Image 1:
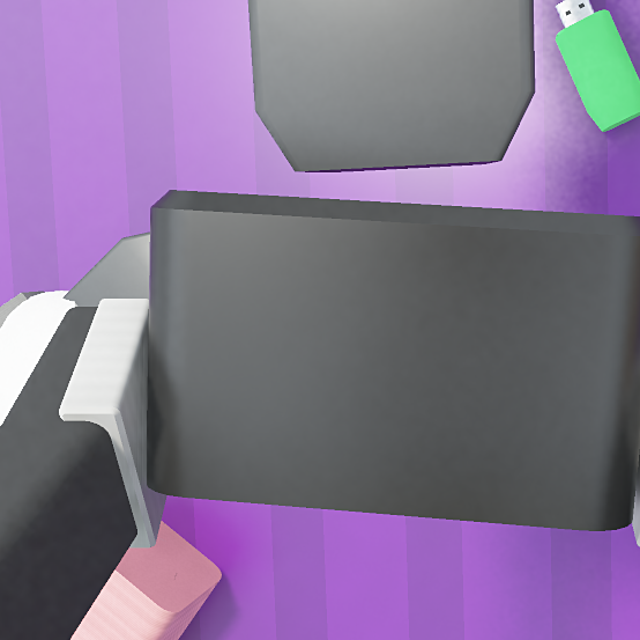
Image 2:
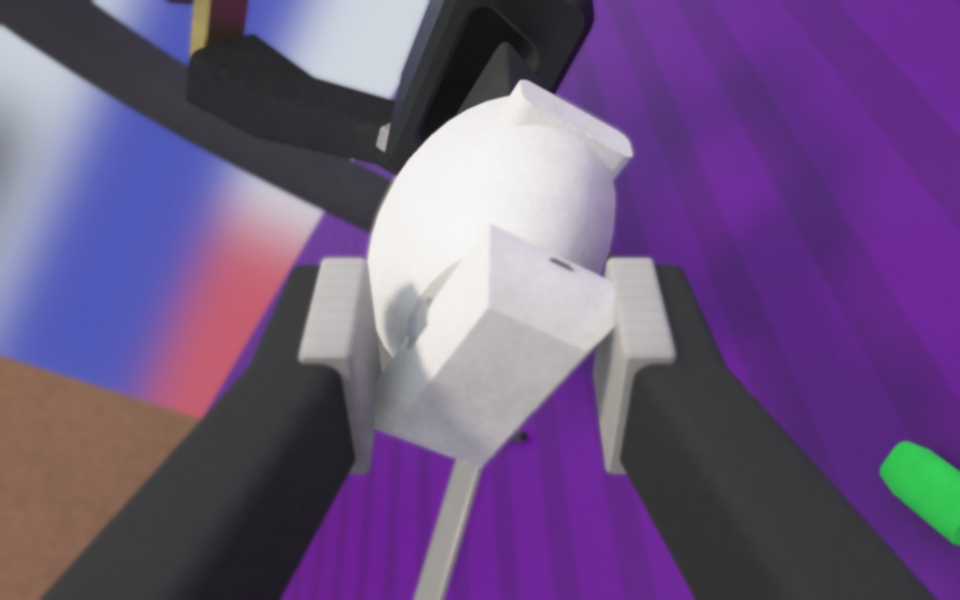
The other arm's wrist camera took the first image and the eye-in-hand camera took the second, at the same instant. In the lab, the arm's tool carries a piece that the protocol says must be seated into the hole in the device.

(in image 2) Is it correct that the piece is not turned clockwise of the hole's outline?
No
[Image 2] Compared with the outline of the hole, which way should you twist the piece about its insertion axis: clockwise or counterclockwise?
Twist it counterclockwise.
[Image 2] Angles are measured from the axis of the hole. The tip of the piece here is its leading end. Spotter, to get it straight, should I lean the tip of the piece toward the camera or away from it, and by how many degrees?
Toward the camera, 6°
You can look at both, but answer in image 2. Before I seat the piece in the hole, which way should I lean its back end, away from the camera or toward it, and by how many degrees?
Away from the camera, by 6 degrees.
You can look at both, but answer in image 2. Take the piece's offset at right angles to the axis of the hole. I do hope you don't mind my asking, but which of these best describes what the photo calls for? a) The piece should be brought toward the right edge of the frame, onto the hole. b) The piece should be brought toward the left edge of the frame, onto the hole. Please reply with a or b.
b
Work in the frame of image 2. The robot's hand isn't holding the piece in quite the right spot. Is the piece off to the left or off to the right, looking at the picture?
It's off to the right.
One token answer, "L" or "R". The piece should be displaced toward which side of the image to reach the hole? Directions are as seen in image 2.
L
